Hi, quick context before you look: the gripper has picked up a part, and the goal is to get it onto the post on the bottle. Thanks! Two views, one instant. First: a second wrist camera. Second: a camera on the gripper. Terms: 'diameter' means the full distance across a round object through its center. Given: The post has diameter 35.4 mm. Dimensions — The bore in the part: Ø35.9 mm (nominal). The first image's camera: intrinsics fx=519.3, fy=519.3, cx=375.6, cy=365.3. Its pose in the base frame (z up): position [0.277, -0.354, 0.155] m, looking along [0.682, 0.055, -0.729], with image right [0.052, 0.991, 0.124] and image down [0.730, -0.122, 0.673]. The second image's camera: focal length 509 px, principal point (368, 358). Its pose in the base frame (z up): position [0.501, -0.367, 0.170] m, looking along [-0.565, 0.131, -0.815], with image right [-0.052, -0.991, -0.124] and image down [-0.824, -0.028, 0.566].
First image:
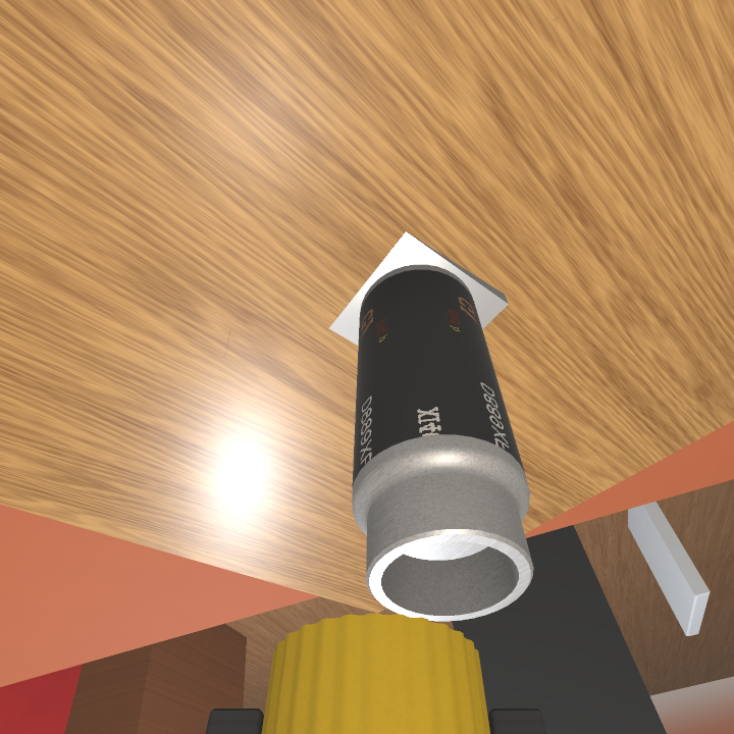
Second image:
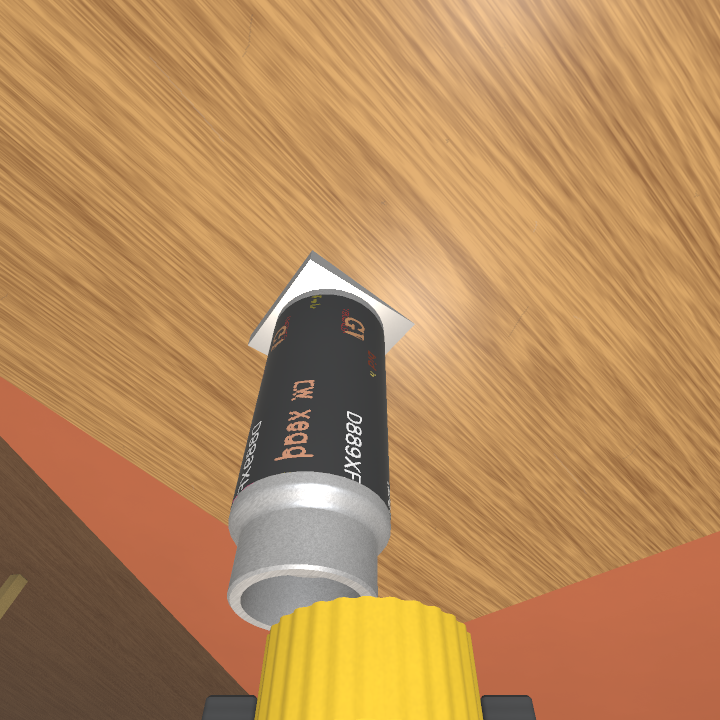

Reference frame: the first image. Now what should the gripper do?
Move the part 16.2 mm to the right and 7.9 mm toward the viewer. Then guide it straight on.
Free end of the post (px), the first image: (449, 581)
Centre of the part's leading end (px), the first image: (376, 662)
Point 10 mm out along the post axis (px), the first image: (455, 629)
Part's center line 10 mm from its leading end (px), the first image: (376, 719)
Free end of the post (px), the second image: (302, 605)
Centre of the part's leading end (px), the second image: (368, 645)
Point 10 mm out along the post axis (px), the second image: (298, 651)
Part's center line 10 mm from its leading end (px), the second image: (368, 701)
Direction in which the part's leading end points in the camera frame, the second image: [0.00, -0.63, 0.78]
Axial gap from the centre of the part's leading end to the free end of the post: 12.2 mm
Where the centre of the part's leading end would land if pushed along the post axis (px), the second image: (368, 586)
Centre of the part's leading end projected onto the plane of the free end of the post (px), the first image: (375, 604)
